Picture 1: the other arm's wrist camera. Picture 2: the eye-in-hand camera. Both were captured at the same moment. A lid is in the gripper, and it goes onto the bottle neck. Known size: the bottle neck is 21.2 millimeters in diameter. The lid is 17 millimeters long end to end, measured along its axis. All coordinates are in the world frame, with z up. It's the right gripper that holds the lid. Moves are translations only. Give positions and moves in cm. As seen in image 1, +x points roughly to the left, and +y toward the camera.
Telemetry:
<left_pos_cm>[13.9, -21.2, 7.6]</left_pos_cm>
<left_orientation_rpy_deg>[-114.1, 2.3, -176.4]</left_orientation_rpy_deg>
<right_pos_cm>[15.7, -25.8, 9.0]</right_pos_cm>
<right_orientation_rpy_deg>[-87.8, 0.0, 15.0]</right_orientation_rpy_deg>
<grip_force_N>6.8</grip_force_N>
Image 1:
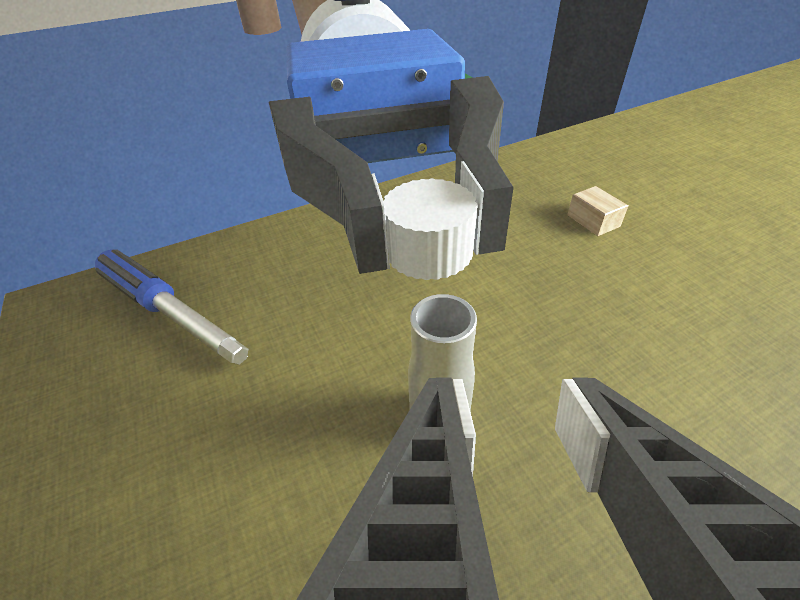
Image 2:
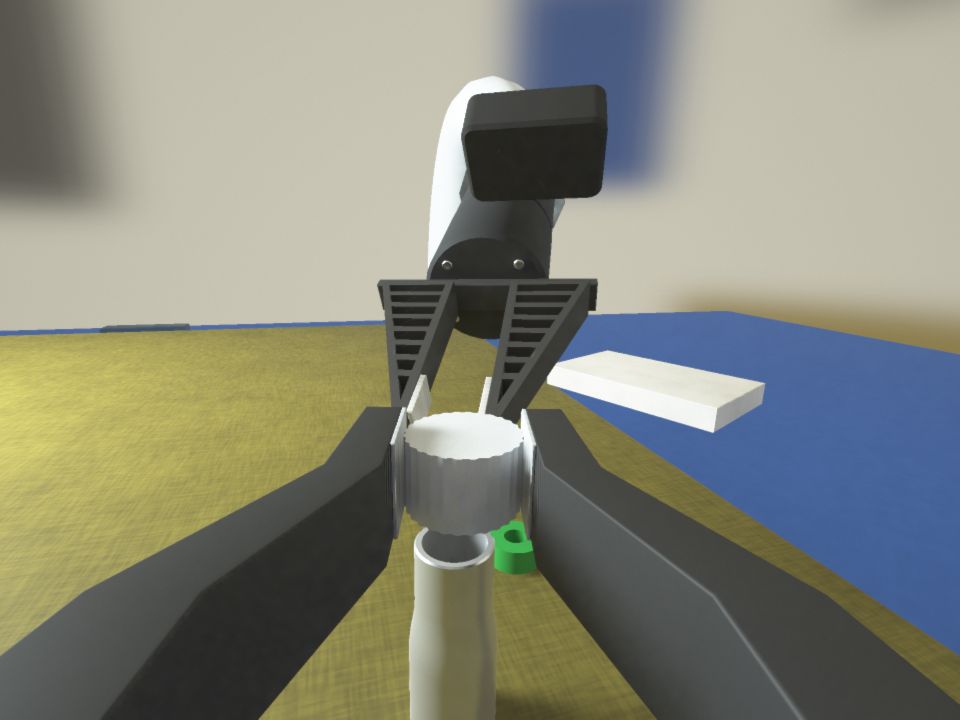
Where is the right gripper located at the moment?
[15.7, -25.8, 9.0]
